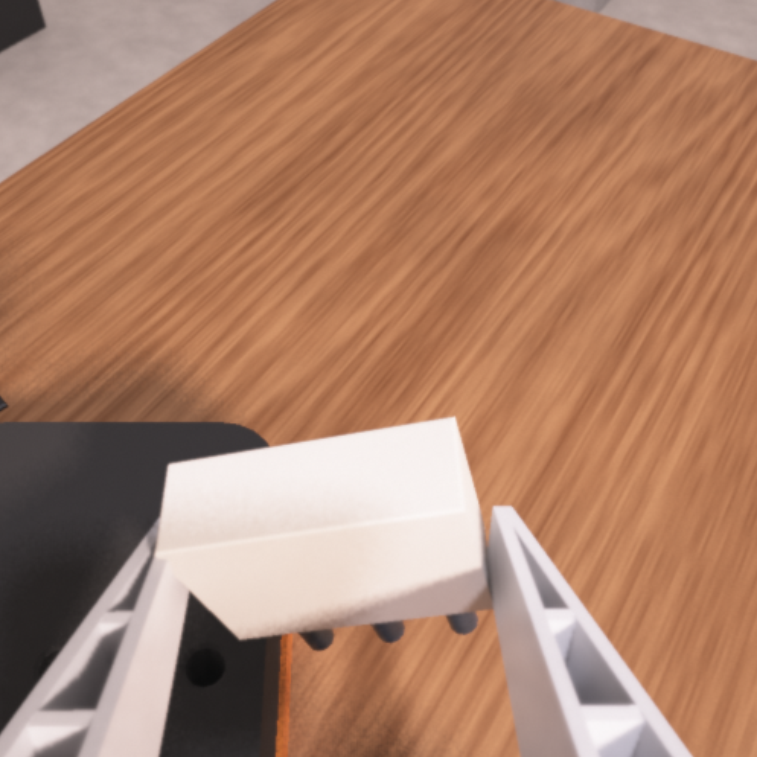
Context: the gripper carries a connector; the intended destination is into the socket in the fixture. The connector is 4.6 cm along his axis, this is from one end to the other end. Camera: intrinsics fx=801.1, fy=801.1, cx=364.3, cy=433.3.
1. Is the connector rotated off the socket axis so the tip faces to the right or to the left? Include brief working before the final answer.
Tip at (390, 629)
30 mm back along its center line: (341, 546)
If it were straight, that would be at (402, 538)
The difference has a component of 59.2 px to the left
At about 7.36 px/mm, that's 59.2 / 7.36 = 8.0 mm
Its tail end leans asin(8.0 / 30) = 15° that way, so its tip points to the right
=> Right

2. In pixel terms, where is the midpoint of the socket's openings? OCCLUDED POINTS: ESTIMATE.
(131, 666)

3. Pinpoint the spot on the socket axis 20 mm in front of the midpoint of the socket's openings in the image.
(103, 615)

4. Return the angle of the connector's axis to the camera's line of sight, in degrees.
25°

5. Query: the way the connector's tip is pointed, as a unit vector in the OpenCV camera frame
[0.25, 0.56, 0.79]

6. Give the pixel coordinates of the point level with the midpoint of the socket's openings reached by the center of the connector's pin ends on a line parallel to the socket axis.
(389, 643)
